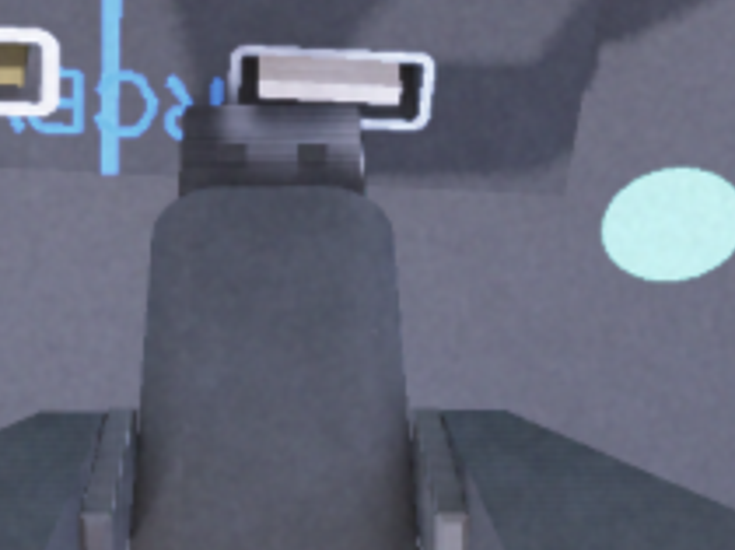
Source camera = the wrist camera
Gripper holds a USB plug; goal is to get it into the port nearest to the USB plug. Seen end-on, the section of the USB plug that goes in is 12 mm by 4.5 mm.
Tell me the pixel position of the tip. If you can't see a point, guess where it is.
(272, 130)
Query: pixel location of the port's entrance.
(330, 87)
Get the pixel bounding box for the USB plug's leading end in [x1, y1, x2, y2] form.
[182, 102, 361, 157]
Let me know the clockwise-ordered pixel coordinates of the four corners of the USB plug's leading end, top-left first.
(182, 103), (361, 102), (359, 156), (184, 157)
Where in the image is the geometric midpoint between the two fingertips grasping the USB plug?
(273, 451)
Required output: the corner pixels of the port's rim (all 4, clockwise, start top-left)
(240, 52), (425, 62), (418, 121), (237, 112)
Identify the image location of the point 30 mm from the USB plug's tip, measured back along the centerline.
(273, 438)
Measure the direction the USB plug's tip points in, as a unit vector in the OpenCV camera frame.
[0.02, -0.59, 0.81]
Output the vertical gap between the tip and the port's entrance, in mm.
1.1 mm
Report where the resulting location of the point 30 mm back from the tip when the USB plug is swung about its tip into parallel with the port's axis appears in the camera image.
(273, 438)
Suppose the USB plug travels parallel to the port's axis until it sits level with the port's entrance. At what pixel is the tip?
(272, 121)
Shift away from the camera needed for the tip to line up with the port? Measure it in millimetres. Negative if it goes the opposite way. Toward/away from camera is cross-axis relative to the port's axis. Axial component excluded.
-2.6
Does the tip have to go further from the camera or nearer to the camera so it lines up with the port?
nearer
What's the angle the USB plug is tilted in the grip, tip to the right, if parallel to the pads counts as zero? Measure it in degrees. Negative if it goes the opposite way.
0
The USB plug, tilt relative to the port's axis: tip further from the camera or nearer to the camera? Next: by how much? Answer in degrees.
0°
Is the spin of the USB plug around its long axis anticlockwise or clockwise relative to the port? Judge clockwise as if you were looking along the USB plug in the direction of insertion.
anticlockwise
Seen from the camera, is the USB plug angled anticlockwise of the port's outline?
Yes
